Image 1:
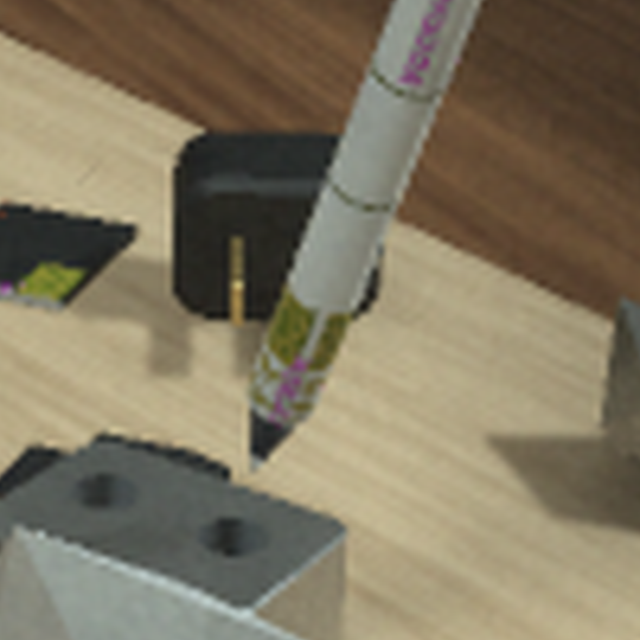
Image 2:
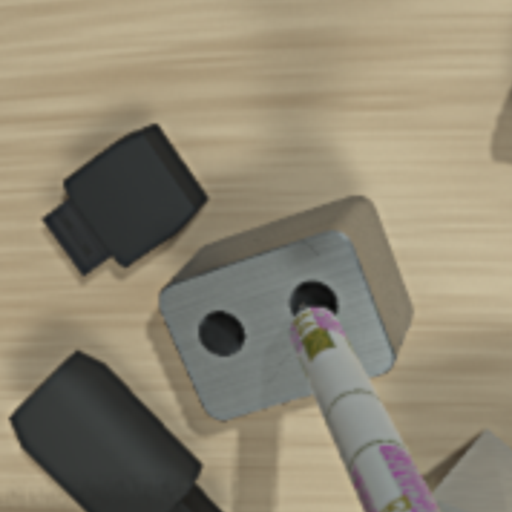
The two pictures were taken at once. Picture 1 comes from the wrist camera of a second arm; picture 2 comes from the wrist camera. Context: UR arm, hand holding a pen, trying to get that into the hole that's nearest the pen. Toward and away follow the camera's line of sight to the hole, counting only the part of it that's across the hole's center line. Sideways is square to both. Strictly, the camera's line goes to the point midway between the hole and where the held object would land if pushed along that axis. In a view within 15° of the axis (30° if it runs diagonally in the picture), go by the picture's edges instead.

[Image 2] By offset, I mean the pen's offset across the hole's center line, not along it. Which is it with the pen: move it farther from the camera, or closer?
Move it farther from the camera, 2 mm.

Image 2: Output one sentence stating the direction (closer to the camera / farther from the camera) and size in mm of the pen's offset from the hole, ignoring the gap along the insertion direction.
The pen is 2 mm closer to the camera.

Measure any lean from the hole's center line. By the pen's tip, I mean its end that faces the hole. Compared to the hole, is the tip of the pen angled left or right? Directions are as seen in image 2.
Left.

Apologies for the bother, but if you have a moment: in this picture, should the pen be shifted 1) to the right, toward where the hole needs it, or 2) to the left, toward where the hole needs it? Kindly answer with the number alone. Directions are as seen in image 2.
1
